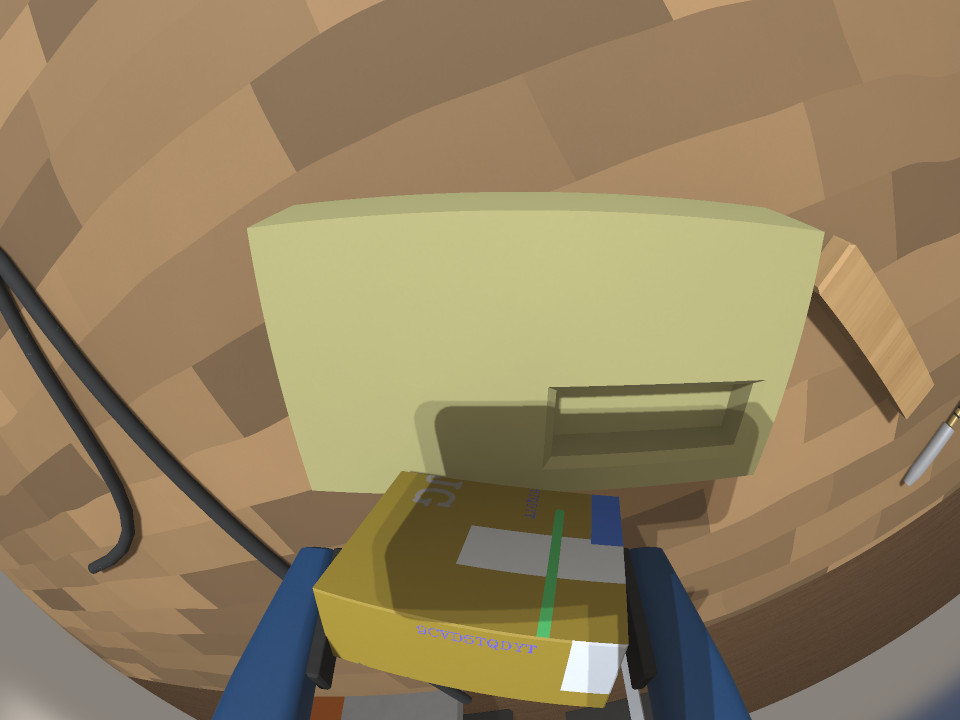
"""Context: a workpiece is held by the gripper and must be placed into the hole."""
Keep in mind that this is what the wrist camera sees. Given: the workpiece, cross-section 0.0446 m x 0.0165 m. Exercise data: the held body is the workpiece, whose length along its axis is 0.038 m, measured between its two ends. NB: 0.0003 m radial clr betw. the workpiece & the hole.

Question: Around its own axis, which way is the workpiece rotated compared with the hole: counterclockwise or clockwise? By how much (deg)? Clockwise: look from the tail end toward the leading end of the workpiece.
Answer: Clockwise, 1 degree
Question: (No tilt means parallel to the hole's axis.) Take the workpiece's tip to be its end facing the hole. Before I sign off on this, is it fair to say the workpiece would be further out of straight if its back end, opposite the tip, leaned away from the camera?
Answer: No
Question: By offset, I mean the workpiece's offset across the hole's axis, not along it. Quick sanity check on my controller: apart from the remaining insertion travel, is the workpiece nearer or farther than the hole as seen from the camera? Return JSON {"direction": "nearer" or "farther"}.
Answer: {"direction": "farther"}
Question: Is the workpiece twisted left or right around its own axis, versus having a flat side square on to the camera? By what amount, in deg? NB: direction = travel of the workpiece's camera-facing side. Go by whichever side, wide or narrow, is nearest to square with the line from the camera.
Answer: Left, 10 degrees
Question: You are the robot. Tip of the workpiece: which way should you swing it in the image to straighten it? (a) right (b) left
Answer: b
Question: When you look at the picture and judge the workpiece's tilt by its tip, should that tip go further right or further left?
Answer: The tip should go further left.
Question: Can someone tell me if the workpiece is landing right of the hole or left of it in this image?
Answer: It's landing left of it.
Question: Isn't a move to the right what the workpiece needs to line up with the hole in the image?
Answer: Yes
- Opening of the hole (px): (658, 426)
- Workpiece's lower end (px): (505, 518)
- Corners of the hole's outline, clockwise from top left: (557, 395), (757, 388), (737, 449), (552, 462)
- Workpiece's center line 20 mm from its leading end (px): (485, 582)
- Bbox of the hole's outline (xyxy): [552, 388, 757, 462]
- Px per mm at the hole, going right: 4.6
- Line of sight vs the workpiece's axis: 36 degrees
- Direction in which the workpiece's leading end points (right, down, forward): [0.21, -0.26, 0.94]
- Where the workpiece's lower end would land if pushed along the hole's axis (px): (503, 487)
